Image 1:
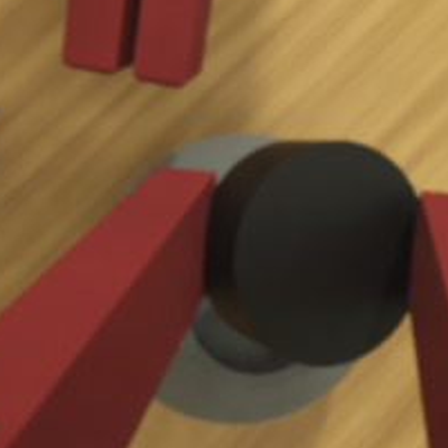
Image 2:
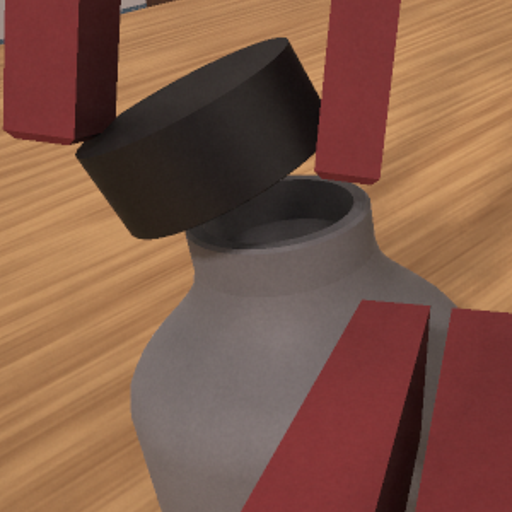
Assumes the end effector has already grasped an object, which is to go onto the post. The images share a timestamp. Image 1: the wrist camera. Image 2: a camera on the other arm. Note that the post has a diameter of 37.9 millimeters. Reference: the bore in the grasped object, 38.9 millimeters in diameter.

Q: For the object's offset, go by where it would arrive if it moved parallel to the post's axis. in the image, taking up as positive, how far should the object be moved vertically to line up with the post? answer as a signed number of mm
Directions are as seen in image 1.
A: -14 mm

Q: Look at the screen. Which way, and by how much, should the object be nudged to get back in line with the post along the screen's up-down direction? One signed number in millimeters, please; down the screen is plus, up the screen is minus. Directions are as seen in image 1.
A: +14 mm

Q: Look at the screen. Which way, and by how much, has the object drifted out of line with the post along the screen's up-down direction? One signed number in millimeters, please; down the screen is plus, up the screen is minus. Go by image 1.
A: -14 mm

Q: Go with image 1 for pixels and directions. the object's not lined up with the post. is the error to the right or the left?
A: to the right

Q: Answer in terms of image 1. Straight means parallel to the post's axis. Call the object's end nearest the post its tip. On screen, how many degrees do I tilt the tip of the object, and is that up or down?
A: 2°, down

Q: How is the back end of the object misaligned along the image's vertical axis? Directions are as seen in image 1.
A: Tilted down

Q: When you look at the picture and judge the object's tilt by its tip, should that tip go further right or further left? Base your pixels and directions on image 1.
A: The tip should go further right.
